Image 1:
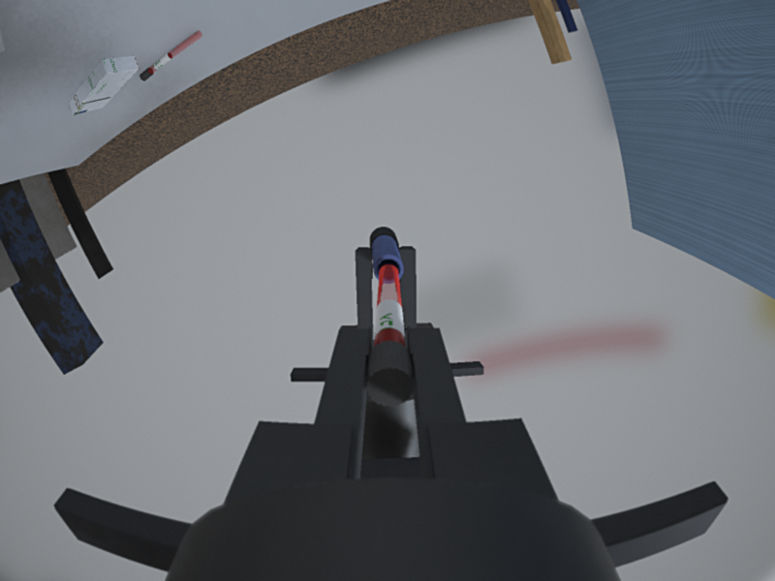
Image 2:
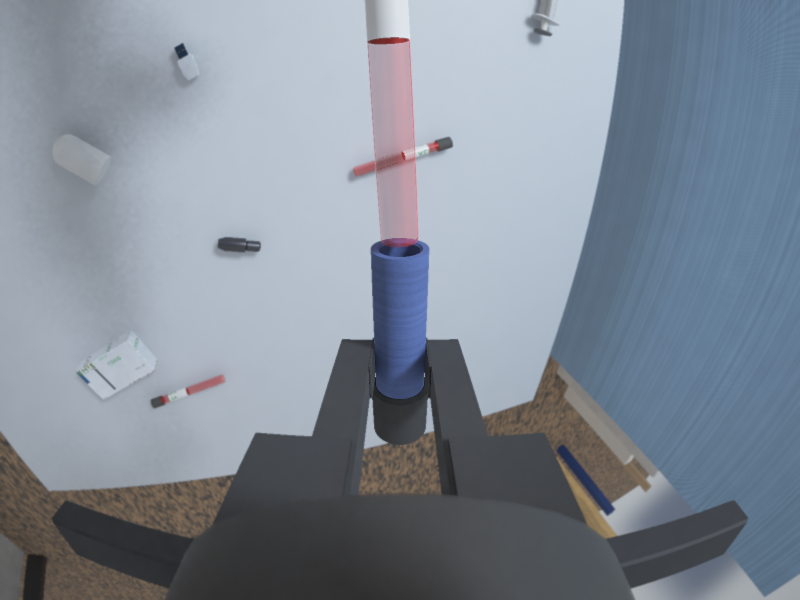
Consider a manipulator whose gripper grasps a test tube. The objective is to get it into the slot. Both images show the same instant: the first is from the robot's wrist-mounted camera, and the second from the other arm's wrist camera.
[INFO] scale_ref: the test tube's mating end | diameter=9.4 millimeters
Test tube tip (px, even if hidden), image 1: x=388, y=273
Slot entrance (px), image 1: x=388, y=269
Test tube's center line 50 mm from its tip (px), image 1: x=389, y=313
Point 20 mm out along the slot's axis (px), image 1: x=391, y=283
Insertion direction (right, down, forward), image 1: [-0.05, -0.35, 0.94]
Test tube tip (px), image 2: x=399, y=241
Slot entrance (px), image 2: x=400, y=248
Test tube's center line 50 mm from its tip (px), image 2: x=388, y=34
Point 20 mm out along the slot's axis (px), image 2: x=400, y=169
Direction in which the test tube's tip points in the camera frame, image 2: [0.05, 0.88, 0.47]
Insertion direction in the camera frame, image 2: [0.00, 0.87, 0.49]
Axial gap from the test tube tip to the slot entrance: 2 mm
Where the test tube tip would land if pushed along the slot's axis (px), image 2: x=399, y=249
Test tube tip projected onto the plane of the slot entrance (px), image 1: x=388, y=272
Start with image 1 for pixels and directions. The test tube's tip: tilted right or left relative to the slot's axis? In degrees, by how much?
Right, 3°
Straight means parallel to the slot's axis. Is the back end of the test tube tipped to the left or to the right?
left
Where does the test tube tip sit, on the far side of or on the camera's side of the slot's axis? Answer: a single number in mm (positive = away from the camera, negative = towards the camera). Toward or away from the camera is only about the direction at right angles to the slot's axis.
1
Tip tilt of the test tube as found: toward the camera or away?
As found, the tip is tilted 2° away from the camera.
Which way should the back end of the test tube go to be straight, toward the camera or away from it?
Away from the camera, by 2°.
